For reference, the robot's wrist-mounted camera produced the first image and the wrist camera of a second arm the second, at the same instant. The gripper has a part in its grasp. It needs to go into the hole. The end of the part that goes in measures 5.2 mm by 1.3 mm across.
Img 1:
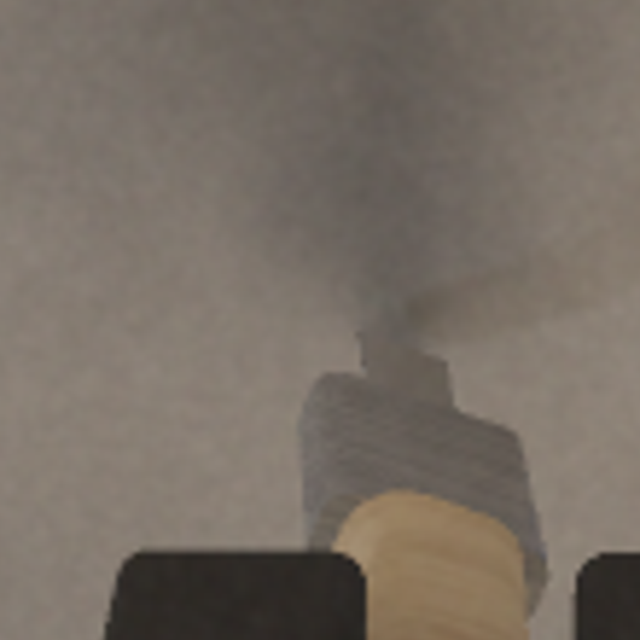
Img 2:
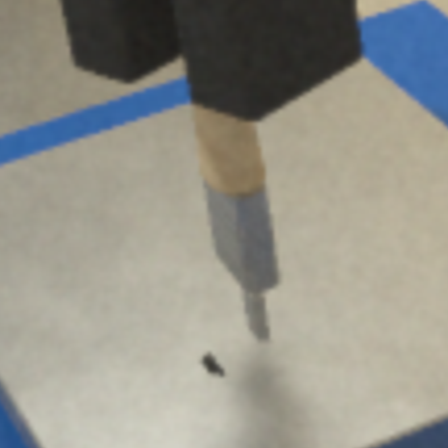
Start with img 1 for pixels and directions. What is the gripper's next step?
Shift the part 2.4 mm left and 6.2 mm farther from the camera. Then slide it straight in.
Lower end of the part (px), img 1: [398, 355]
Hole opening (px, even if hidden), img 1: [361, 452]
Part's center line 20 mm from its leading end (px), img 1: [423, 529]
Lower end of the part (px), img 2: [257, 332]
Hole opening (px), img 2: [211, 365]
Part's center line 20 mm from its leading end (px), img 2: [236, 197]
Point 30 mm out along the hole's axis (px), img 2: [177, 153]
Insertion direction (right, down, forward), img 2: [0.11, 0.84, 0.54]
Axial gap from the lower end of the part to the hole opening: 1.8 mm
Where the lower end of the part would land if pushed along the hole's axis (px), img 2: [259, 345]
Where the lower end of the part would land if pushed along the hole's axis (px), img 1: [397, 342]
